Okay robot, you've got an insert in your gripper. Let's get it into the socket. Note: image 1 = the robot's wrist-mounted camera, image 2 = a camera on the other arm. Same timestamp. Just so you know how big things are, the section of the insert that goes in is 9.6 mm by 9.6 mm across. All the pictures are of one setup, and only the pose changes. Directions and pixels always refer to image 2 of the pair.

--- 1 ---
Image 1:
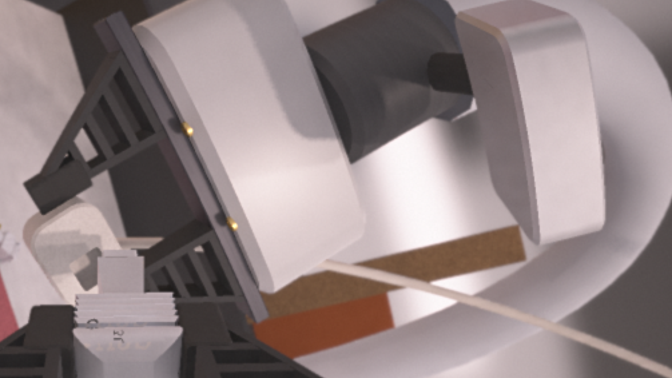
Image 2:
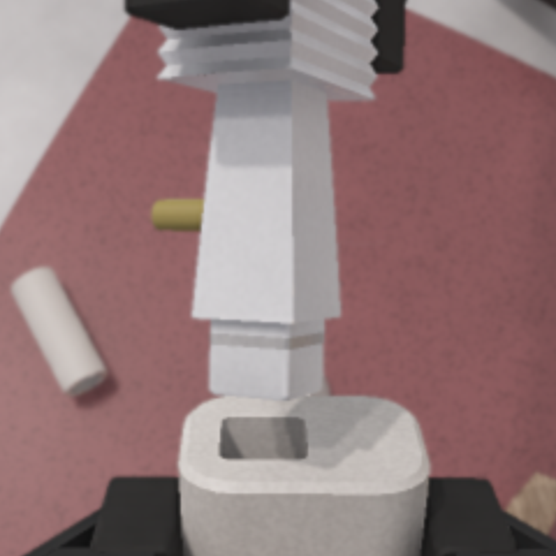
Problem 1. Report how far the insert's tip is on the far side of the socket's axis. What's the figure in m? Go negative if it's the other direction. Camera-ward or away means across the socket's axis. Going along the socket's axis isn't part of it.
-0.0066
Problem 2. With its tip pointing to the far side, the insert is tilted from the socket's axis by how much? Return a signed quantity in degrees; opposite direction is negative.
-17.8
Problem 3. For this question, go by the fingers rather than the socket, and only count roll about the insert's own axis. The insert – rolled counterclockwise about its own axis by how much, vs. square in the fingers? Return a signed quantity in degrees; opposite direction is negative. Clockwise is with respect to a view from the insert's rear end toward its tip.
0.0

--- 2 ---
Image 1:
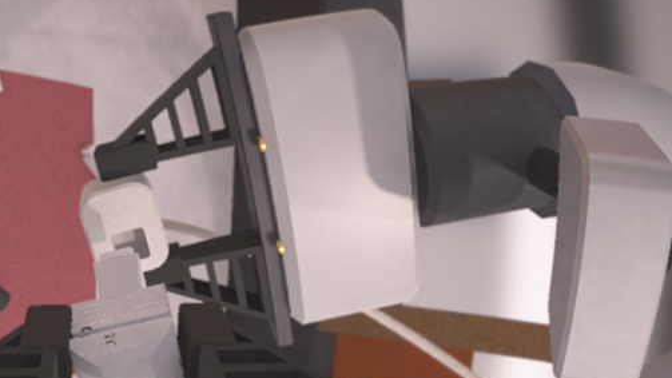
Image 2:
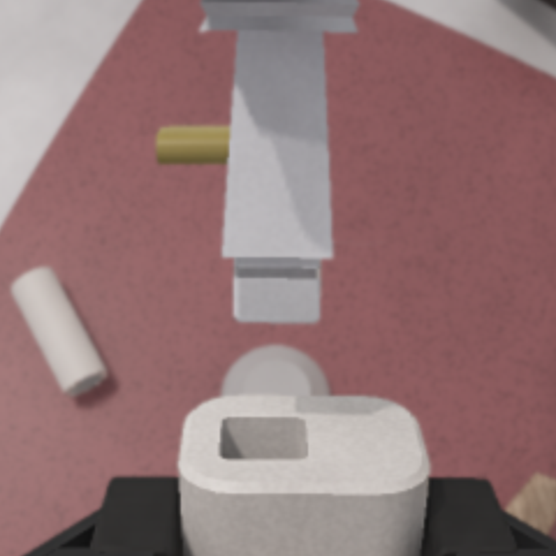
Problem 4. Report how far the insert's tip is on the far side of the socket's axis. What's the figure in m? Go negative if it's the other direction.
0.0038
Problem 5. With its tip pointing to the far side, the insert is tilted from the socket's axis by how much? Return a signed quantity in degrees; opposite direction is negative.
0.0
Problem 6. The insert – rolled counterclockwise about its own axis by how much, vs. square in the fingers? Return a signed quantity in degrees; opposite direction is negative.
13.5

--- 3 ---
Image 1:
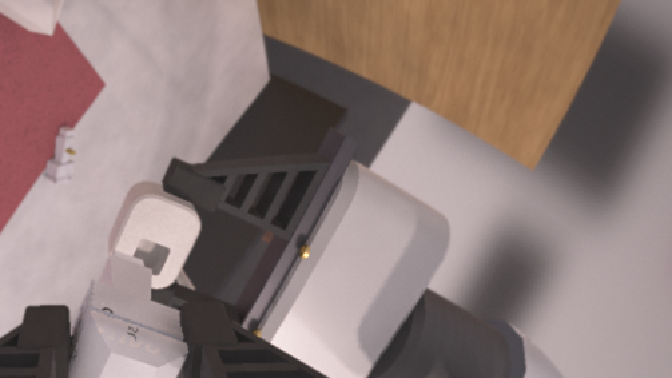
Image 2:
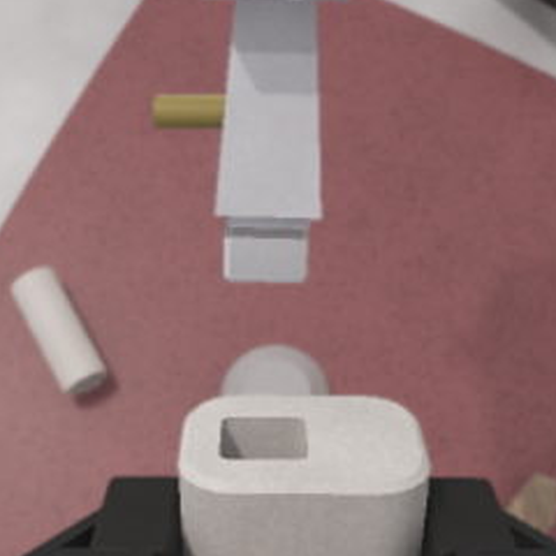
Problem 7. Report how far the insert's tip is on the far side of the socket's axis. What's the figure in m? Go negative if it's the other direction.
0.0102
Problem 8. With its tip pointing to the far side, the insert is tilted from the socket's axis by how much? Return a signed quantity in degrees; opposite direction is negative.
-1.9
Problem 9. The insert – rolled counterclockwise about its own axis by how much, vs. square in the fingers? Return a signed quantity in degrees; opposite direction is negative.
-21.9

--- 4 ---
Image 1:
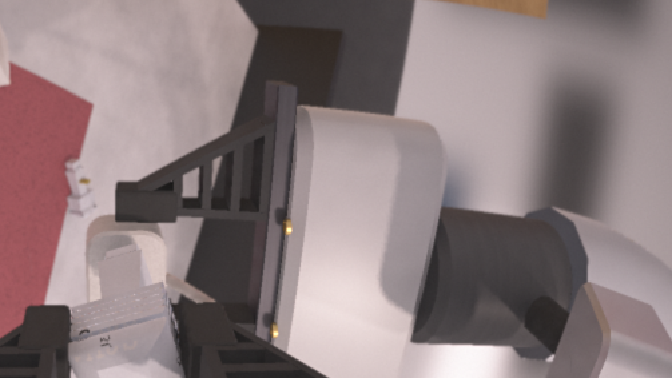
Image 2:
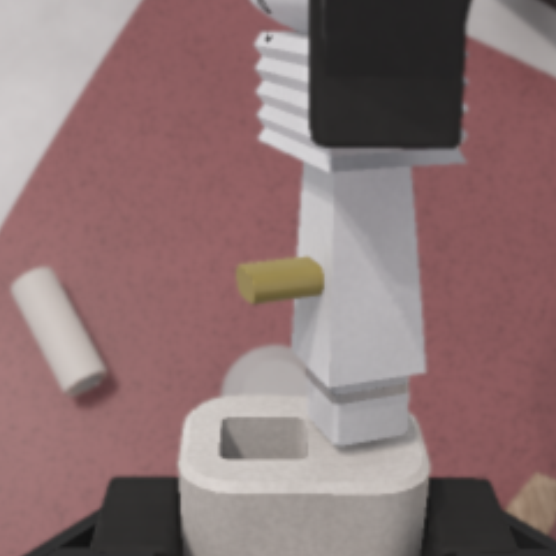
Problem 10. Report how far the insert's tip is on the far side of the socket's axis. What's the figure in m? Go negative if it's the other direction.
0.0012
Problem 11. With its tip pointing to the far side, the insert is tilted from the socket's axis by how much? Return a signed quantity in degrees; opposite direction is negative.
-2.4
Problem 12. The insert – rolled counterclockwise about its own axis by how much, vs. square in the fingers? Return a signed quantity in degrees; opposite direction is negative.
18.2

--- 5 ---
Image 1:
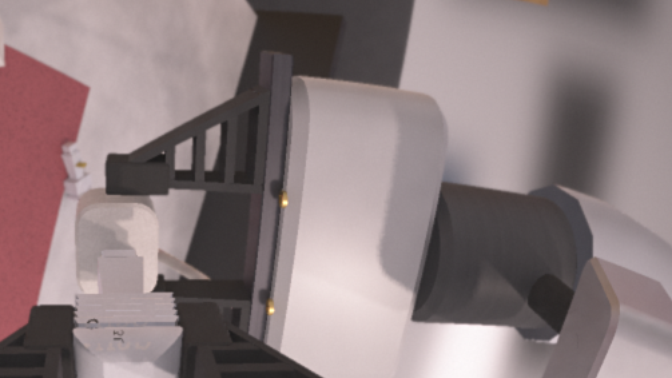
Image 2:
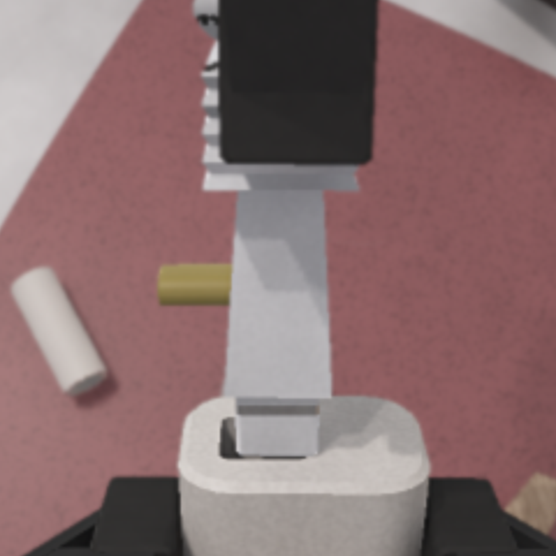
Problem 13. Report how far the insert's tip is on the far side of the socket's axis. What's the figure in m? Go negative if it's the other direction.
-0.0001
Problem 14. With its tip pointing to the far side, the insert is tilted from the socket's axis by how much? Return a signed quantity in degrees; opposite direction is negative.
0.0
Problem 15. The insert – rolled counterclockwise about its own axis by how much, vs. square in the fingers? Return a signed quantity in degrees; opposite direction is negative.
0.0

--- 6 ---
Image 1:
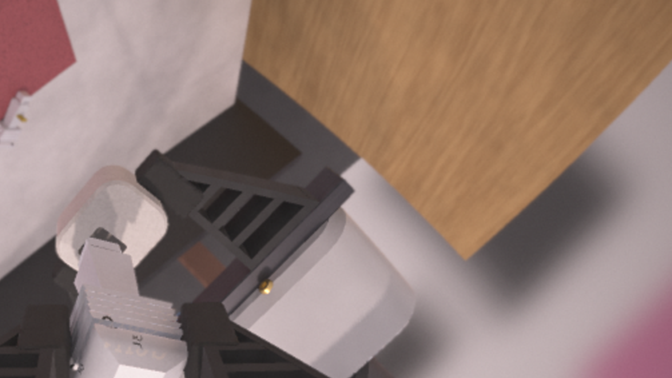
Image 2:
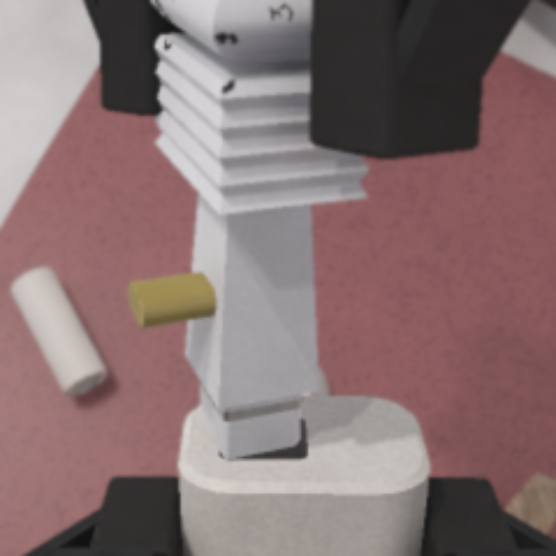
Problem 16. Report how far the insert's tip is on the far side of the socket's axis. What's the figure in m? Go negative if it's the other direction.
0.0002
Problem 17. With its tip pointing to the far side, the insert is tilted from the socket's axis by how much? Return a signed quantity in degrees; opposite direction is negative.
6.3
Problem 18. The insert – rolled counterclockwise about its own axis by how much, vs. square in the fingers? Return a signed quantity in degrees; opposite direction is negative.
-19.7
